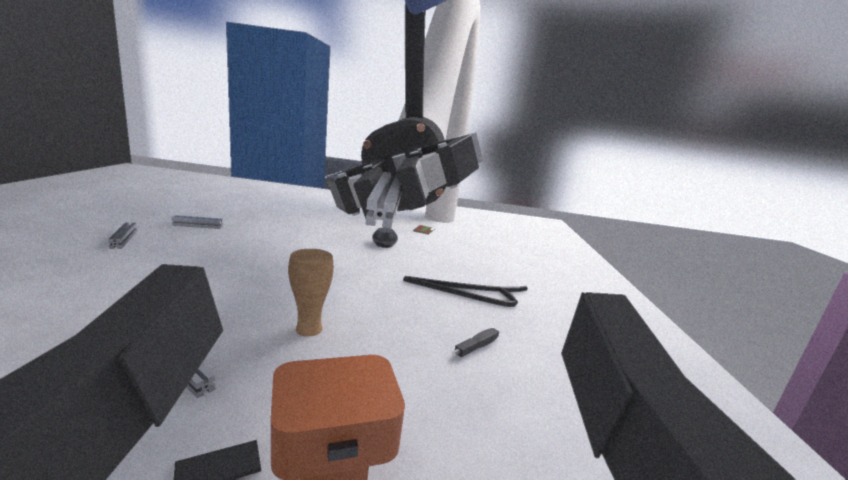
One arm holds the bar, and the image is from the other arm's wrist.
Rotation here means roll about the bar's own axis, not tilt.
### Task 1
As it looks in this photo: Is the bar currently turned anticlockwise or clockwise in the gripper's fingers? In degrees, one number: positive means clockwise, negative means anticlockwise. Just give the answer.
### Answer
24
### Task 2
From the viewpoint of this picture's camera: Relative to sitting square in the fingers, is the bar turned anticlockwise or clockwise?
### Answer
Clockwise
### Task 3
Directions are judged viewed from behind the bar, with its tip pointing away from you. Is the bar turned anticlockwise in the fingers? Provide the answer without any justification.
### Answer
Yes
